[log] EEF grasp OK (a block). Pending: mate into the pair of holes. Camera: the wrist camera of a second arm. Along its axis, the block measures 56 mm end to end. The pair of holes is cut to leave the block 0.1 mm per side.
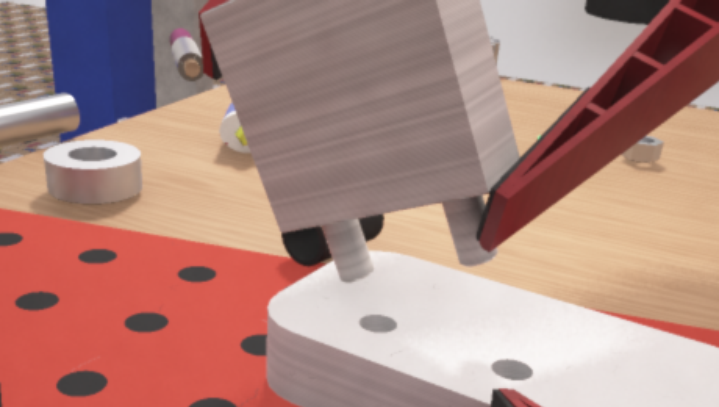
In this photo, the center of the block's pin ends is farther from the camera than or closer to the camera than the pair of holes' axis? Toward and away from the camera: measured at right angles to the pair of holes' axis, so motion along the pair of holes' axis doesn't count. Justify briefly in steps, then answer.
Bottom at (415, 268), pair of holes at (442, 345)
Gap along the axis ≈ 9.2 mm
Pushed straight in, it lands at (410, 311)
Its miss has a component of 30.3 px farther from the camera
Scale that way ≈ 2.41 px/mm
Offset = 30.3 / 2.41 = 12.6 mm
=> farther
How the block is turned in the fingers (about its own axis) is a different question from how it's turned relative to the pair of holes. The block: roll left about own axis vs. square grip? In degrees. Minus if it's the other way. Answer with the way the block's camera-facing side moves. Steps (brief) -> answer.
Across its bottom, its midline runs from (344, 278) to (496, 257)
Square in the fingers, that would run from (347, 276) to (494, 260)
So it's rolled about 4° right
=> -4
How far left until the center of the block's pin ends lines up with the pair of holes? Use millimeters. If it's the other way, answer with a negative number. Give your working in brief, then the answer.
Bottom at (415, 268), pair of holes at (442, 345)
Gap along the axis ≈ 9.2 mm
Pushed straight in, it lands at (410, 311)
Its miss has a component of 36.0 px left
Scale that way ≈ 5.23 px/mm
Offset = 36.0 / 5.23 = 6.9 mm
=> -6.9
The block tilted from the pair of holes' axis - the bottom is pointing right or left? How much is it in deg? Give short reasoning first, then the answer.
Bottom at (415, 268)
30 mm back along its center line: (367, 116)
If it were straight, that would be at (434, 111)
The difference has a component of 66.7 px left
At about 5.61 px/mm, that's 66.7 / 5.61 = 11.9 mm
Its tail end leans asin(11.9 / 30) = 23° that way, so its bottom points right
=> right, 23 degrees
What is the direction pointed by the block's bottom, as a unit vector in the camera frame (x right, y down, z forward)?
[0.33, 0.87, 0.36]
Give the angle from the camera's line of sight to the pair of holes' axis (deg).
61 degrees
